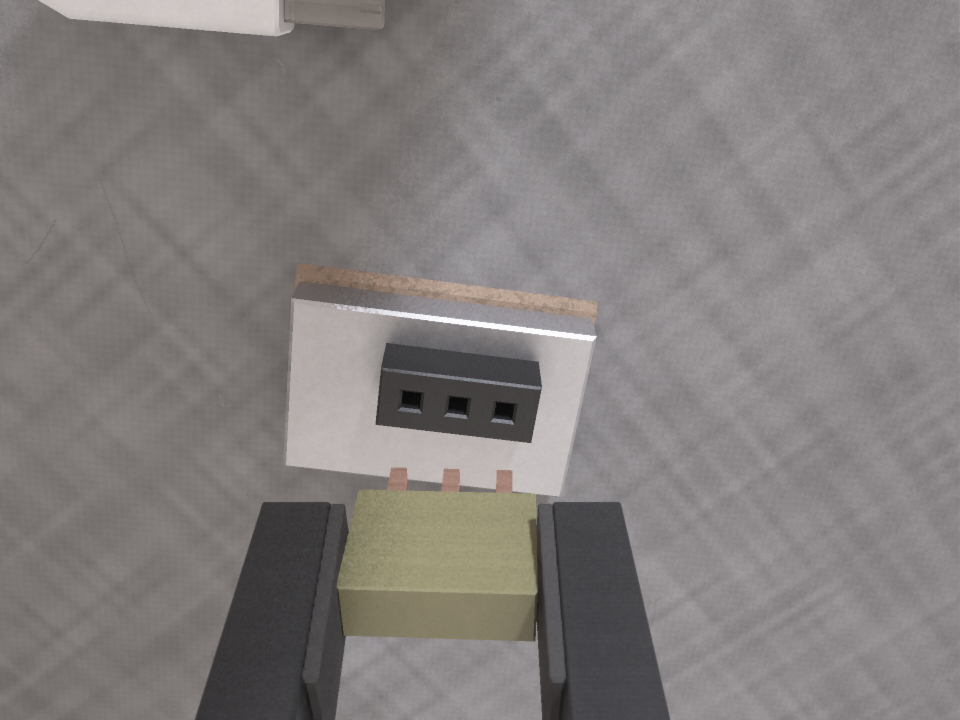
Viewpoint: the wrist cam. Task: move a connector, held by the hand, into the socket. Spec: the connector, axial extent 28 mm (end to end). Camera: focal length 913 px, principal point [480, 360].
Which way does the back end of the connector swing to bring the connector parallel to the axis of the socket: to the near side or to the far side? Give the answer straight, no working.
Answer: Near side
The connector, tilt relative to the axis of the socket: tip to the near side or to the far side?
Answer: Near side
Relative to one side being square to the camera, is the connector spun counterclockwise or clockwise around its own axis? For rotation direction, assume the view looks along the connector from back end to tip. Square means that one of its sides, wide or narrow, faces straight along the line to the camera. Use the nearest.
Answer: Counterclockwise
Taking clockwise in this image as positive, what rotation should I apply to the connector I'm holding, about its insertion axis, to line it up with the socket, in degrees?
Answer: +8°
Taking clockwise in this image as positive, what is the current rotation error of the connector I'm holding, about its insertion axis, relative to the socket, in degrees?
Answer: -8°
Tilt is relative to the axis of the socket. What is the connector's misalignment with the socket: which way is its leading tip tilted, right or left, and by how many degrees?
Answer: Right, 2 degrees
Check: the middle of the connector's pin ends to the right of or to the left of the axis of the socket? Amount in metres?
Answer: Left, 0.0004 m
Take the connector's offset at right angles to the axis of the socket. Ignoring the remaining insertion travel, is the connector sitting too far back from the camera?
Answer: Yes.
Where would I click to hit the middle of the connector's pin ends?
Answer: [451, 475]
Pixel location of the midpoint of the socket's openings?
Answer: [457, 407]
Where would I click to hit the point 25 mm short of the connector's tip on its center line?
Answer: [439, 599]
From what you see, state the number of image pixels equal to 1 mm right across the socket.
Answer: 5.9
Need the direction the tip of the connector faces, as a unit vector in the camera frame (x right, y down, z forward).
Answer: [0.04, -0.53, 0.85]
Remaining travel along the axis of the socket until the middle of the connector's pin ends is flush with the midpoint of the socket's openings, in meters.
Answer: 0.0194 m
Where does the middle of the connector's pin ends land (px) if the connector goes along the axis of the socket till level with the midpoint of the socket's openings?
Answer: [455, 411]
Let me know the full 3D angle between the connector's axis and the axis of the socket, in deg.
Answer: 6°
